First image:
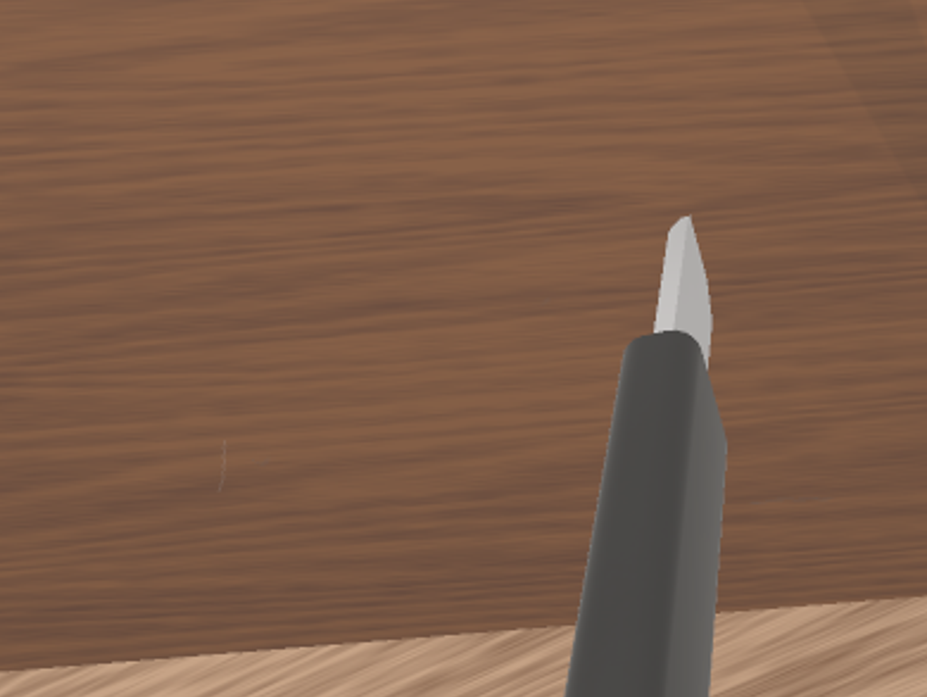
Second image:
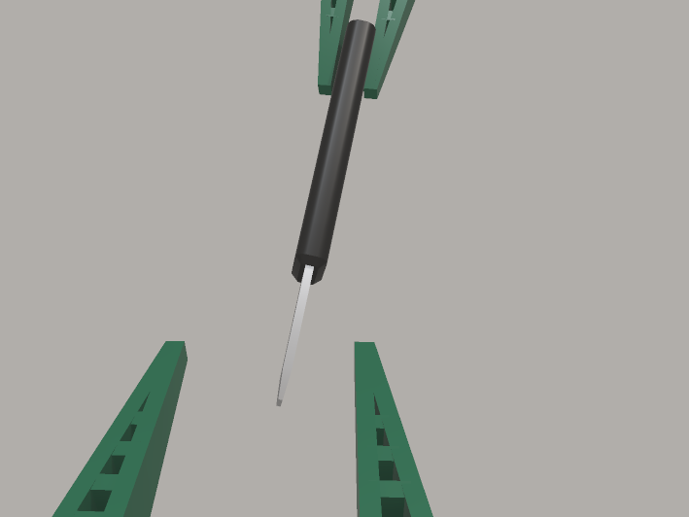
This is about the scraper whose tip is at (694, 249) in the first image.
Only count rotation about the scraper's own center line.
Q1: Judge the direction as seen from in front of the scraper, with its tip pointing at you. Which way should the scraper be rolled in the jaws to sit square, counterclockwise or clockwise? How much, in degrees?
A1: Counterclockwise, 12 deg
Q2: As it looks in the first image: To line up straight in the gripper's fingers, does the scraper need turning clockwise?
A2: Yes
